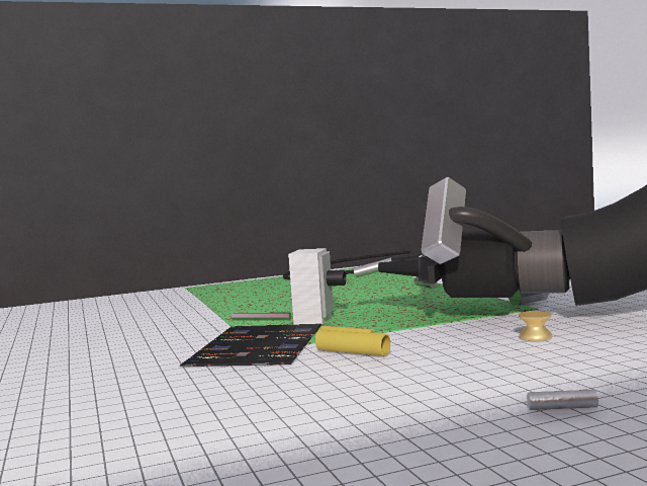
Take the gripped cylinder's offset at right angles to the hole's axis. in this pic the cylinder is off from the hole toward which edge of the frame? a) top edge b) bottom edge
a
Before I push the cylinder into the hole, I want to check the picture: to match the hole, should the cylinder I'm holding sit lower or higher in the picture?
lower
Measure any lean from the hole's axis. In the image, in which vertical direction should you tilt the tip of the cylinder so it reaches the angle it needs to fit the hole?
Up
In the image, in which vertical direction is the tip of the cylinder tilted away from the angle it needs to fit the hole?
Down
